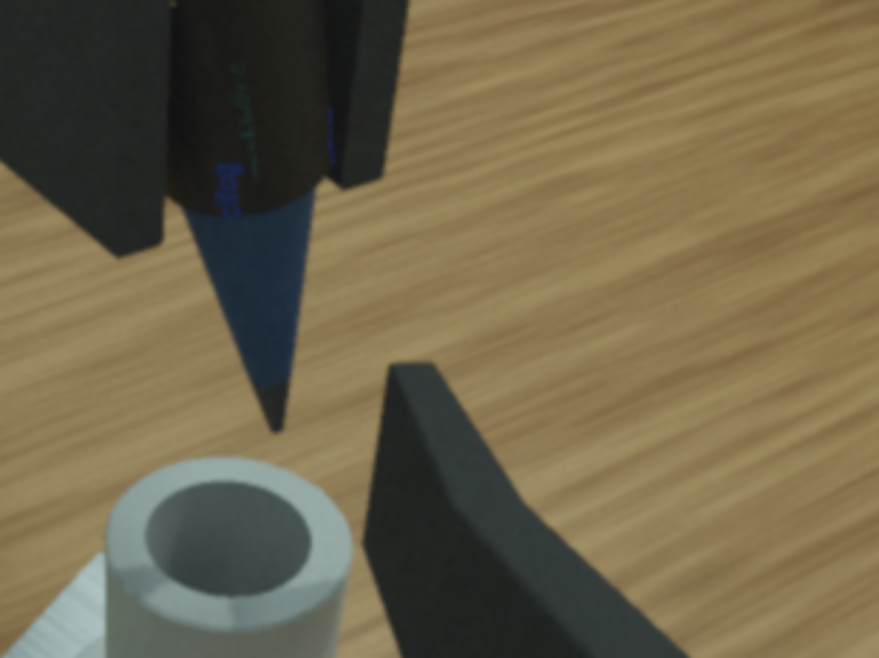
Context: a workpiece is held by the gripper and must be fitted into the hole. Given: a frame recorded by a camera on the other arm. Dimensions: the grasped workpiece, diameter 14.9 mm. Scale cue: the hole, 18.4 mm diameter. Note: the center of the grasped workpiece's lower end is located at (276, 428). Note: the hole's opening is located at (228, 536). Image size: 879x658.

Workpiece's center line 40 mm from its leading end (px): (233, 72)
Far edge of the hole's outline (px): (233, 481)
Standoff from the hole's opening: 16.3 mm
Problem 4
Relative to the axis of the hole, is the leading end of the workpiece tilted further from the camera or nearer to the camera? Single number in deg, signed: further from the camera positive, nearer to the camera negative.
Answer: 5.6
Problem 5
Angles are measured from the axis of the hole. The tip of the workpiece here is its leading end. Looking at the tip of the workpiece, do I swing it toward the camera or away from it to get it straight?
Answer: Toward
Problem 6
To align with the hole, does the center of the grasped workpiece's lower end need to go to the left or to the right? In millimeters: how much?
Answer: Left, 4.0 mm
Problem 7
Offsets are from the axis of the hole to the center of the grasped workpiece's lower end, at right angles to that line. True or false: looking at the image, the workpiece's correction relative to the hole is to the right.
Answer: False
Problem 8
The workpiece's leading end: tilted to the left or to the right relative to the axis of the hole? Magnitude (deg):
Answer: Right, 9.2°
